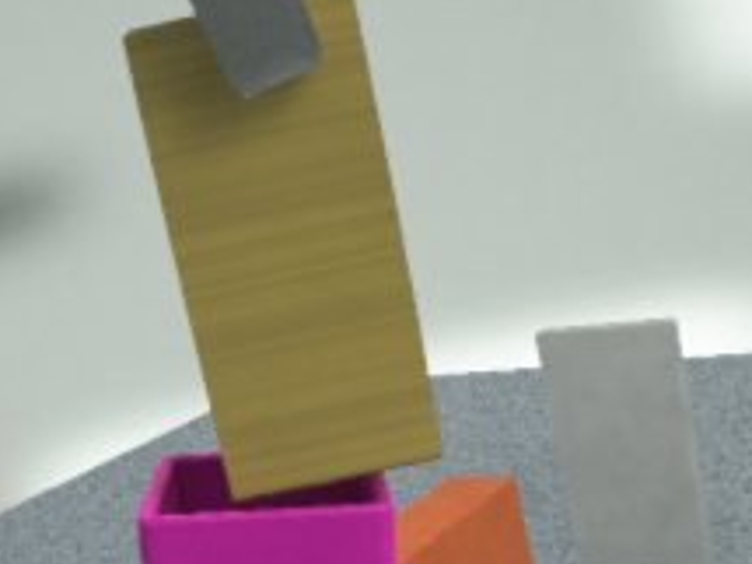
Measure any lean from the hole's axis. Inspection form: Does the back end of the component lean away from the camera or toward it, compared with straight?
The back end leans 4° toward the camera.
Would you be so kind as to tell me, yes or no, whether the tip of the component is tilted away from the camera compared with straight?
Yes
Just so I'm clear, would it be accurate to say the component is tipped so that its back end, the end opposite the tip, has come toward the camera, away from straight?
Yes
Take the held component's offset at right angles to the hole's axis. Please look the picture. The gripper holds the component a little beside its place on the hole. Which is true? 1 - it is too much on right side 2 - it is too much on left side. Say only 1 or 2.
1
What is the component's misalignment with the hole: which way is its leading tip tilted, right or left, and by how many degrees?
Right, 9 degrees
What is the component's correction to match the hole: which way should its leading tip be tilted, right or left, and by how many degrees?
Left, 9 degrees
